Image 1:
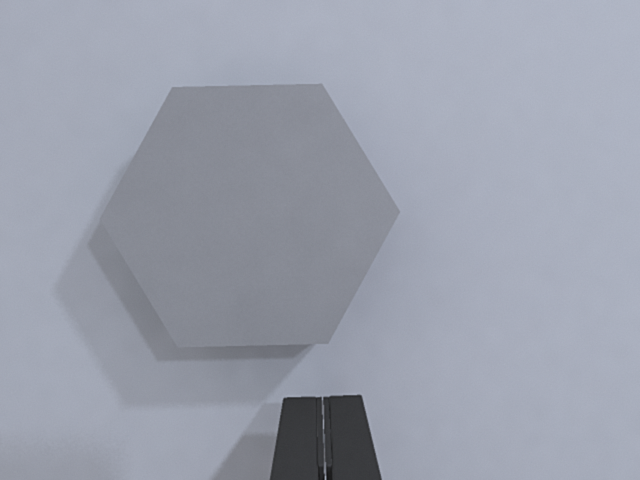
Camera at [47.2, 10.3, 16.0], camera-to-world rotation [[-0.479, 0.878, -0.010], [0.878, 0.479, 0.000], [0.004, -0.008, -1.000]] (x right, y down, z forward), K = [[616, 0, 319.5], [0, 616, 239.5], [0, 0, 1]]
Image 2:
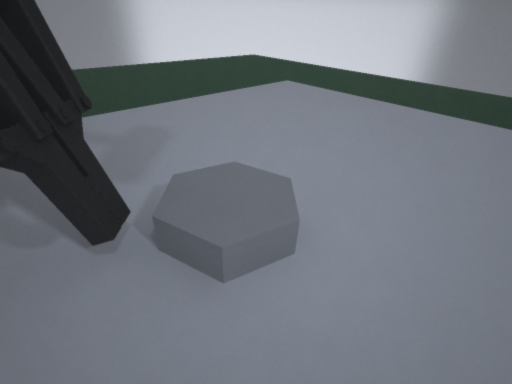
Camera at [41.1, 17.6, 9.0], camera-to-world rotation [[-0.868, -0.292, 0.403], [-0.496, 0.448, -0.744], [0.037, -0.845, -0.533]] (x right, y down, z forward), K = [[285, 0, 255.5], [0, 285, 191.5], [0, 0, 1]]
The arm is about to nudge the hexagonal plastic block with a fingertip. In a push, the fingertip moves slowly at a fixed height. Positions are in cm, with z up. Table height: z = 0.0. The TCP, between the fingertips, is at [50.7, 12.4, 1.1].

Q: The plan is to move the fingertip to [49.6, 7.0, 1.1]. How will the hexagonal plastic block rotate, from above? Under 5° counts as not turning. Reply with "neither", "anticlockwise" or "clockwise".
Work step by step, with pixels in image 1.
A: The push goes from [323, 413] to [148, 269].
In image 1, it goes mostly left.
The center of mass is at [254, 217].
The push's line passes below the center of mass.
Pushing left, below the center of mass, turns it clockwise.
Answer: clockwise
